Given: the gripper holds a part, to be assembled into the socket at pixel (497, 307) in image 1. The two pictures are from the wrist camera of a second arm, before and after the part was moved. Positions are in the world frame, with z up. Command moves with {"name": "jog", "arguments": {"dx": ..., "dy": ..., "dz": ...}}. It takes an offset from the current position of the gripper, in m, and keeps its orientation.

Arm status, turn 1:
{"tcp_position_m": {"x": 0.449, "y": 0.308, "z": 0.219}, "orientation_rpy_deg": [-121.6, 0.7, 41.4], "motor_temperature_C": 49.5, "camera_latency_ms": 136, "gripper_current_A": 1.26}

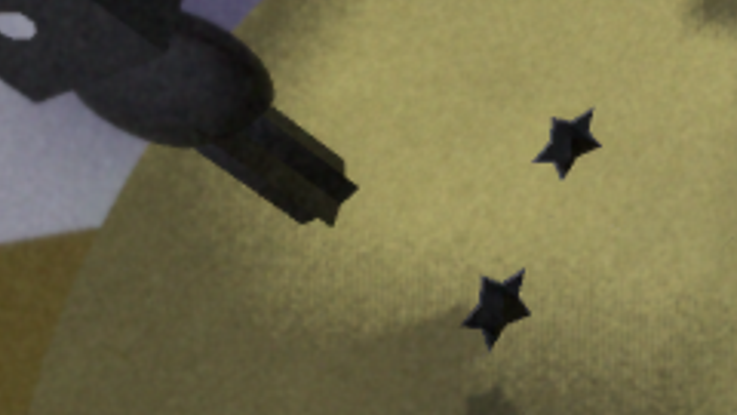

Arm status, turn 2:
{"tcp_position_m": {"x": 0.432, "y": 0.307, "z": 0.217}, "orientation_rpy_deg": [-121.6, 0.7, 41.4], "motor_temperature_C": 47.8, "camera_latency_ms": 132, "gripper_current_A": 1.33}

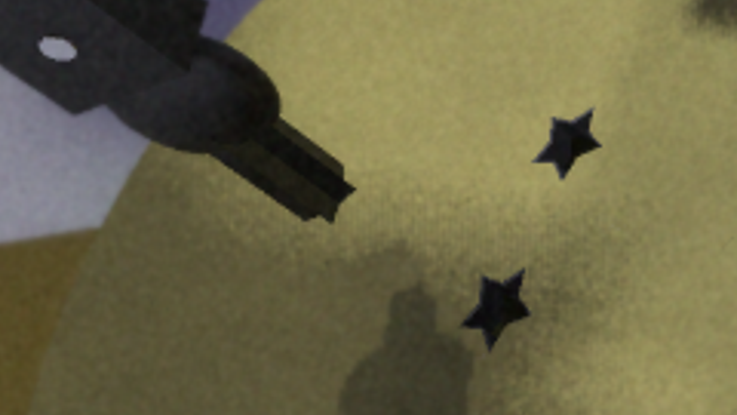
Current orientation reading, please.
[-121.6, 0.7, 41.4]

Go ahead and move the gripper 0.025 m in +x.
{"name": "jog", "arguments": {"dx": 0.025, "dy": 0.000, "dz": 0.000}}
